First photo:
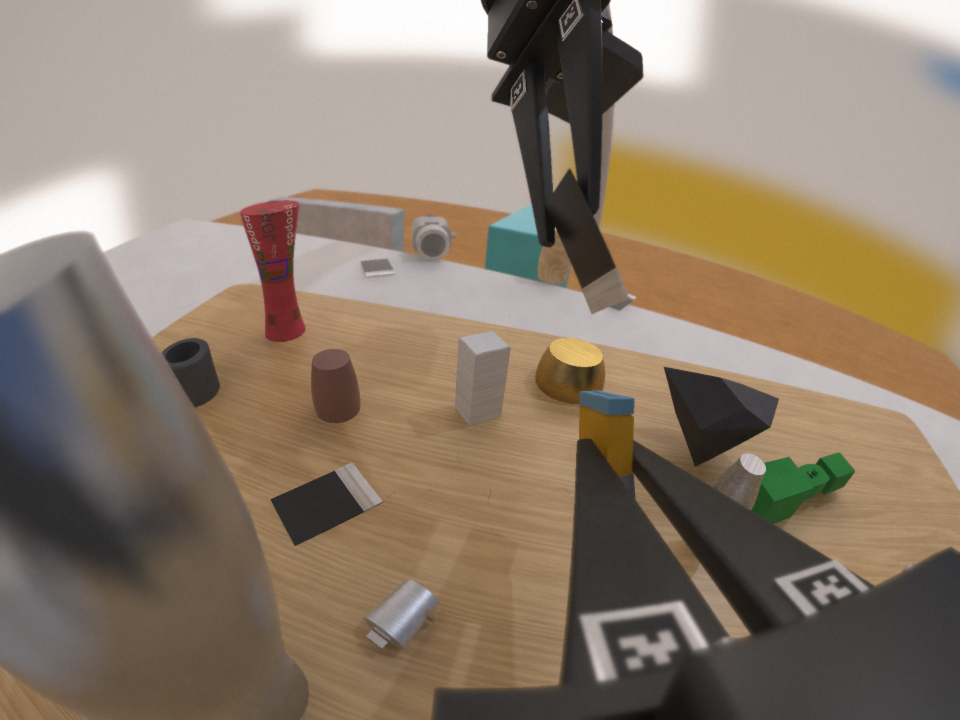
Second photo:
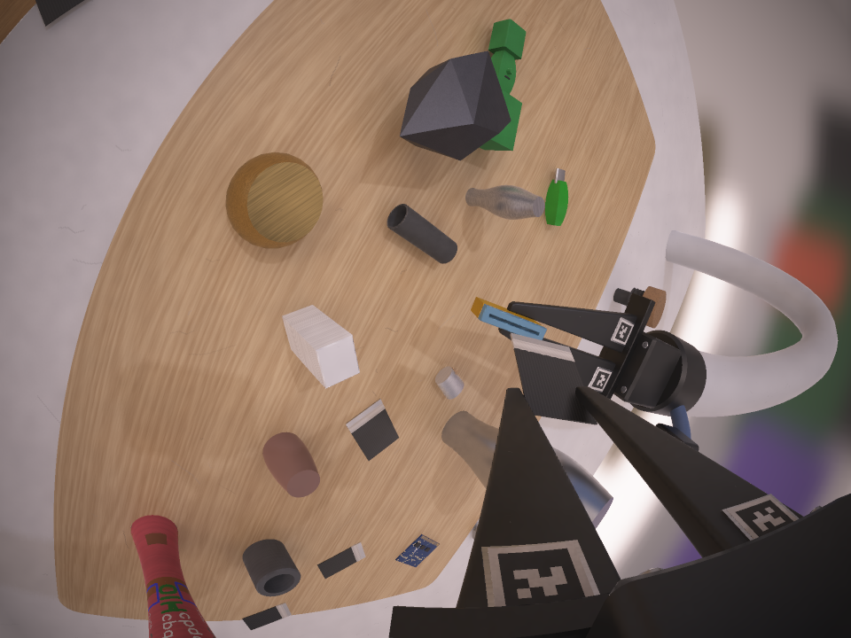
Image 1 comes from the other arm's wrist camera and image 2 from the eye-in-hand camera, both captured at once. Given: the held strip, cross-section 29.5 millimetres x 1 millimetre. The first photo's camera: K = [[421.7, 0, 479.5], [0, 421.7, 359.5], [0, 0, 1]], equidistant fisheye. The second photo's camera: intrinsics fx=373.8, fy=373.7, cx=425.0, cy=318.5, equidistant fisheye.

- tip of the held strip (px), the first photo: (608, 307)
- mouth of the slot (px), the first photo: (603, 393)
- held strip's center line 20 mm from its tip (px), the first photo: (586, 252)
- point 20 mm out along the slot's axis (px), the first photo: (603, 334)
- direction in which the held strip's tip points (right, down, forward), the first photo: [0.37, 0.93, -0.01]
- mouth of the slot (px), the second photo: (515, 325)
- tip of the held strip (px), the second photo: (540, 341)
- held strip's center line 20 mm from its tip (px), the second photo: (550, 371)
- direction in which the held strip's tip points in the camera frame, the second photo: [0.04, -0.57, 0.82]
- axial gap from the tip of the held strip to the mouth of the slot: 29.1 mm
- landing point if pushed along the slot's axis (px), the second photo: (519, 323)
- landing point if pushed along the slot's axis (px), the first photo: (609, 394)
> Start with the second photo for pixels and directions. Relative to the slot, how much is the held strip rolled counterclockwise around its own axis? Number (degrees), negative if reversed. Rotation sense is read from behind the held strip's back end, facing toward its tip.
7
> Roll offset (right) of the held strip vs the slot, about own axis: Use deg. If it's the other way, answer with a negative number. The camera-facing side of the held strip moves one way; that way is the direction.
-7
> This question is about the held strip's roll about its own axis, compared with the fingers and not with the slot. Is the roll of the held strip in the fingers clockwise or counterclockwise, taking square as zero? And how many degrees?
15° clockwise
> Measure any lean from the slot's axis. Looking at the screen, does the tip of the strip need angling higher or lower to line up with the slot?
Lower
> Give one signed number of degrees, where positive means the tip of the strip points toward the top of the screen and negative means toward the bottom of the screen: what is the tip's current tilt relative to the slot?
20
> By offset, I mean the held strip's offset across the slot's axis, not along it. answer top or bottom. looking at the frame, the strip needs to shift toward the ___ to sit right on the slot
bottom
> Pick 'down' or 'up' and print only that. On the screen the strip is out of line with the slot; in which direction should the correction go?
down
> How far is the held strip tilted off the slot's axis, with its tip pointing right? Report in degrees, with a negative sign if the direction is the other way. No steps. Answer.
8
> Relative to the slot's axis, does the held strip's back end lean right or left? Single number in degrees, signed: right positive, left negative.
-8
